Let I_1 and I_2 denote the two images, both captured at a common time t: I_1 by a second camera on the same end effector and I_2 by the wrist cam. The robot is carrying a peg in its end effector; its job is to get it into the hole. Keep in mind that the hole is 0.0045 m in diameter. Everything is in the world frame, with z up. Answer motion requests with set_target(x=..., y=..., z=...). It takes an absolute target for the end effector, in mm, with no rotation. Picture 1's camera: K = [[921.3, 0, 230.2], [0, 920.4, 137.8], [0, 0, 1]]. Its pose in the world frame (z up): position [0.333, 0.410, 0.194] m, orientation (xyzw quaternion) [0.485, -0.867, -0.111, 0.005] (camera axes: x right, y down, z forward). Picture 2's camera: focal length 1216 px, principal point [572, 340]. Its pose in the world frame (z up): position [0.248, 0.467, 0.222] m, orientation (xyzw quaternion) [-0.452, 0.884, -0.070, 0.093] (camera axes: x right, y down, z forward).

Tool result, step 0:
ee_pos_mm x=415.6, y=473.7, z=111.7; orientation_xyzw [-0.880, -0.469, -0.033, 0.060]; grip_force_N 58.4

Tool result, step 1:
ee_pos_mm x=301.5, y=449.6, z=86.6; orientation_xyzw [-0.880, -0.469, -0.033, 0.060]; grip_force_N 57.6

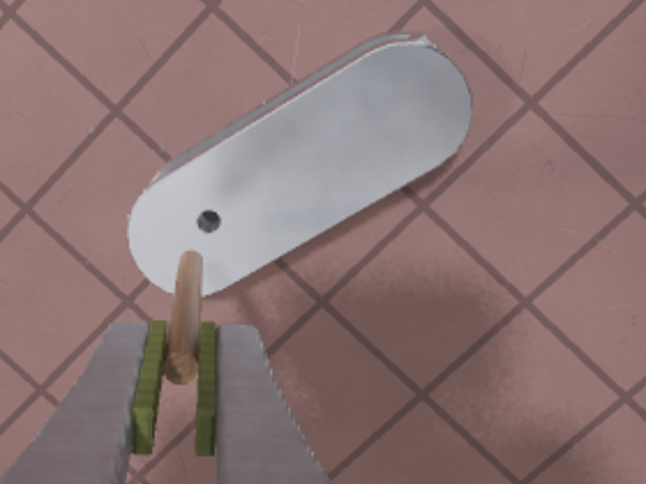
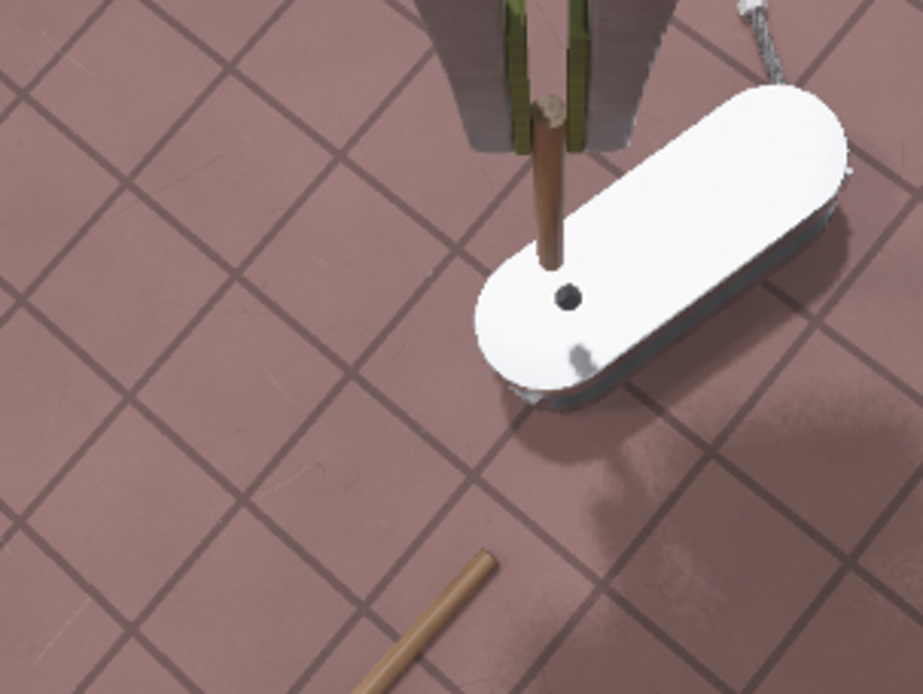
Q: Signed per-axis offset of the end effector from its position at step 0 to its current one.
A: x=-114.1, y=-24.1, z=-25.1
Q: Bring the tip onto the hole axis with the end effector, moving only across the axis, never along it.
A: set_target(x=301.4, y=449.6, z=86.6)
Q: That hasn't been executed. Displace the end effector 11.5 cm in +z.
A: set_target(x=301.5, y=449.6, z=201.6)
